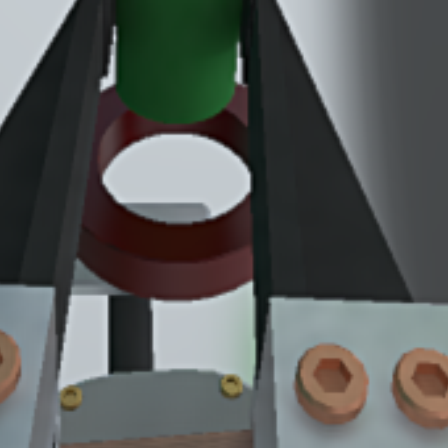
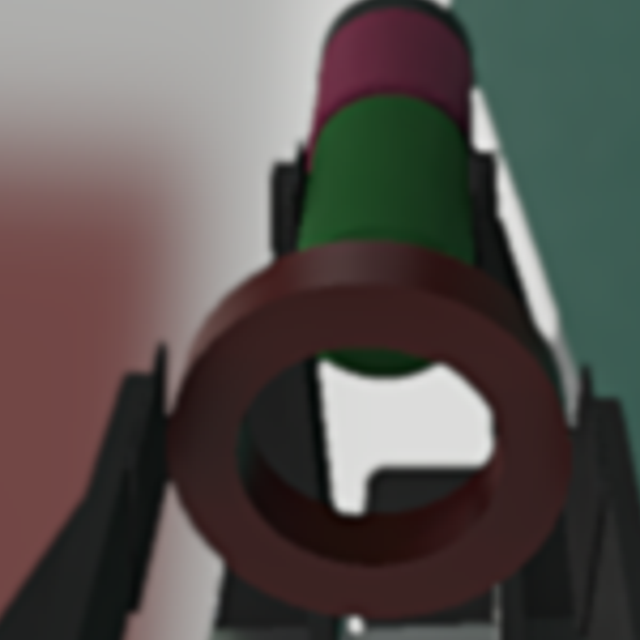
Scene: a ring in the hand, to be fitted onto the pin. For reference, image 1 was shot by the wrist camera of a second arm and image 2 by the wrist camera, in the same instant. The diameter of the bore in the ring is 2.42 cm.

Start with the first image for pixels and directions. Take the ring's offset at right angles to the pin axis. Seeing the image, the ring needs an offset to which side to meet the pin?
The left

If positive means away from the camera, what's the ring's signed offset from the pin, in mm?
-6.0 mm

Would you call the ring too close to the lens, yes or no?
Yes

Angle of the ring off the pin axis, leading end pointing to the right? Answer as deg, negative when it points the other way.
-1
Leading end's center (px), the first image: [179, 155]
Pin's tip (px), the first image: [174, 90]
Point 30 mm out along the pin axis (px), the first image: [167, 228]
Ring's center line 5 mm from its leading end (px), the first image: [178, 178]
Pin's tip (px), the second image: [382, 316]
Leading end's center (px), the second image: [372, 410]
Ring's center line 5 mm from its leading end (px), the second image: [369, 440]
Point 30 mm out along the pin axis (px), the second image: [371, 513]
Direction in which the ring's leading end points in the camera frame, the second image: [0.05, -0.47, 0.88]
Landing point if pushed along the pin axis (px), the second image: [375, 368]
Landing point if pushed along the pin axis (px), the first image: [181, 119]
